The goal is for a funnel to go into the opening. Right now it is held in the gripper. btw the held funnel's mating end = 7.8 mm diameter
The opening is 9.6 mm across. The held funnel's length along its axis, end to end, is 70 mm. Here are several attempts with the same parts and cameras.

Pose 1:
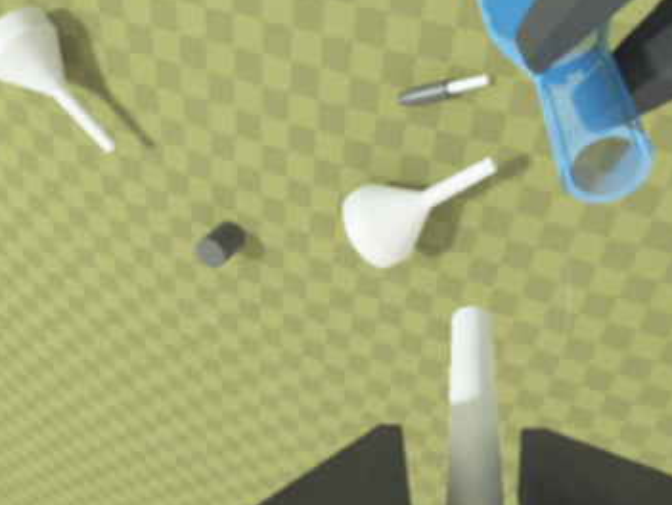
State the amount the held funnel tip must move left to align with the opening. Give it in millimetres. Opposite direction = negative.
-24
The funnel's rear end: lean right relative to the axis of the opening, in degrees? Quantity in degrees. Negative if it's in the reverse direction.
-3
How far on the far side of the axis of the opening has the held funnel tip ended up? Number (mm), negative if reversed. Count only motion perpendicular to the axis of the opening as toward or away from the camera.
23
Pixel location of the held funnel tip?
[471, 319]
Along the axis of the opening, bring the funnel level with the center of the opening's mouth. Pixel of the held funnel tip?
[470, 309]

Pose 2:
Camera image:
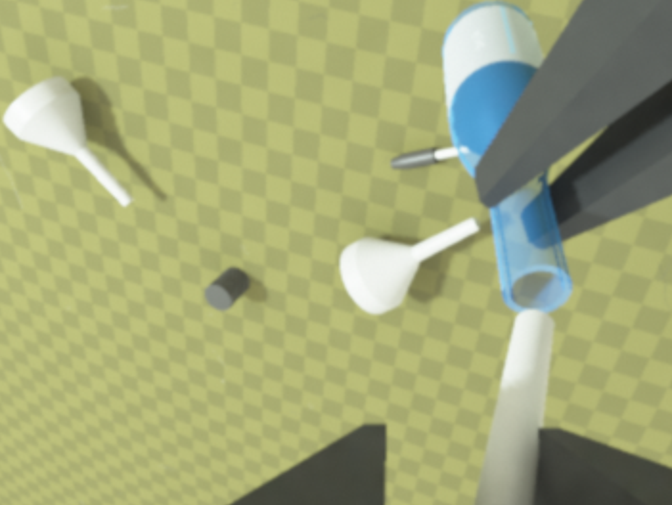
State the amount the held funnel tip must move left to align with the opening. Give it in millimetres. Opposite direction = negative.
-1
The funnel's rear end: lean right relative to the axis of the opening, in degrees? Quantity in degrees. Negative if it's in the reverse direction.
-14
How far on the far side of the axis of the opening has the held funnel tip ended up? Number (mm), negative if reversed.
-3
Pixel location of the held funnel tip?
[534, 323]
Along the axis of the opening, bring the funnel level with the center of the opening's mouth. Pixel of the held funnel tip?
[527, 282]

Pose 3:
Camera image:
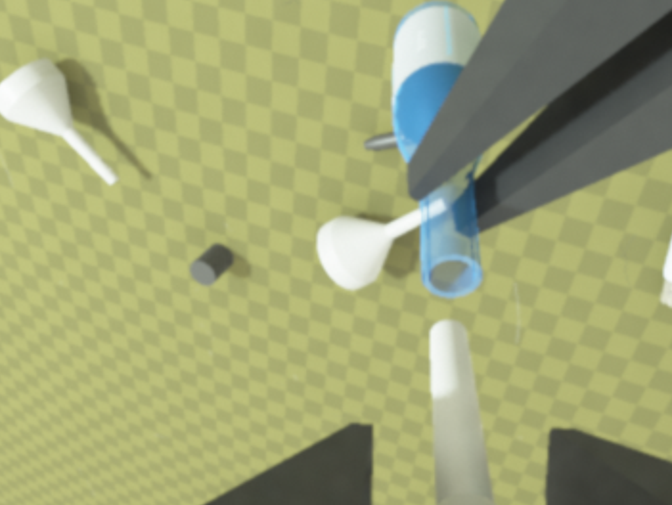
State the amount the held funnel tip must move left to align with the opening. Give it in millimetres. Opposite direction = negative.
-1
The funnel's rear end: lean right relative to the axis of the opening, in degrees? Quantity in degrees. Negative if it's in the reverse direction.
2
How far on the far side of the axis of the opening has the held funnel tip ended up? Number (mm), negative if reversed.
-8
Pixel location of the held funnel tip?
[448, 334]
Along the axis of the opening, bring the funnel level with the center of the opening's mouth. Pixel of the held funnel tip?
[443, 246]
